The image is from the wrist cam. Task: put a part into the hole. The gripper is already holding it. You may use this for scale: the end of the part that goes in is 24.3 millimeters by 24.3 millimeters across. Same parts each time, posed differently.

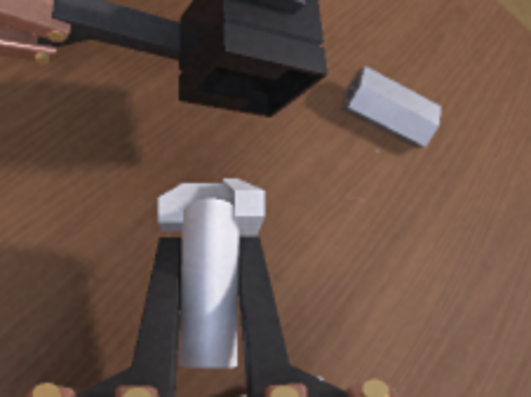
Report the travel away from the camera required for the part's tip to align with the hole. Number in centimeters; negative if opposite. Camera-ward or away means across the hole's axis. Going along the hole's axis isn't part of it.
+0.5
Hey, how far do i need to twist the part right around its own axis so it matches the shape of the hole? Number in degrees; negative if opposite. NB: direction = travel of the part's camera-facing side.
+25
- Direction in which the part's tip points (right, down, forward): [0.02, -0.93, 0.38]

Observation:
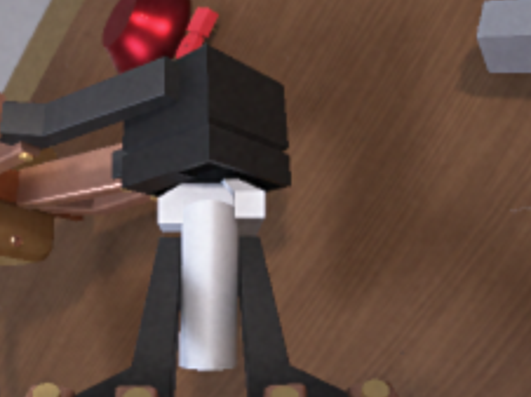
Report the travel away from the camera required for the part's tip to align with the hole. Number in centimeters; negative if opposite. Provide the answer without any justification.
+0.3
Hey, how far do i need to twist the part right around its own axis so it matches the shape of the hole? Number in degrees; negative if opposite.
-43
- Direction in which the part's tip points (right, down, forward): [0.01, -0.93, 0.36]

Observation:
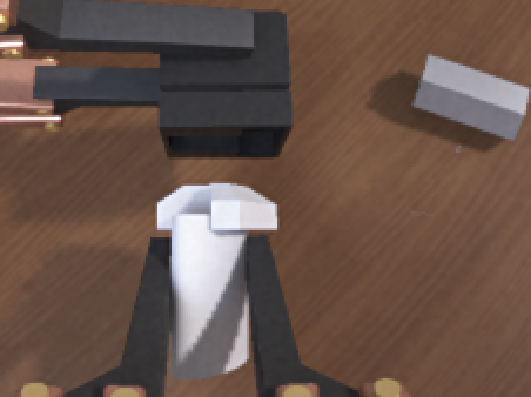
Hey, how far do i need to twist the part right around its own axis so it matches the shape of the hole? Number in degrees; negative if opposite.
+26
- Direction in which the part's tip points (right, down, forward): [0.00, -0.98, 0.19]

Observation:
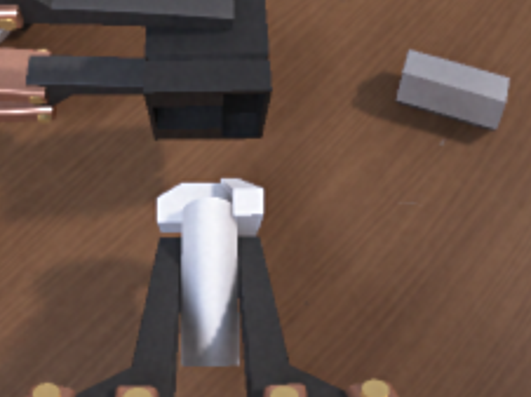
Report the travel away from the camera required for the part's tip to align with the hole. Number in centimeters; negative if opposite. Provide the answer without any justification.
0.0
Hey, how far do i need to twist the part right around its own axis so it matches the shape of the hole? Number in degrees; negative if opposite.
0
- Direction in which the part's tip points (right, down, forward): [-0.01, -0.92, 0.40]

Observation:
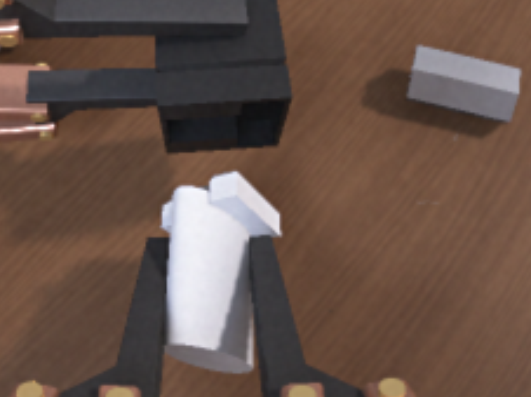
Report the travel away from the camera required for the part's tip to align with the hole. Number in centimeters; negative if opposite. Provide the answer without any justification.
-0.9
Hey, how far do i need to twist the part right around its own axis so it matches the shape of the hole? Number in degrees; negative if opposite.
+29
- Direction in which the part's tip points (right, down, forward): [0.04, -0.81, 0.58]
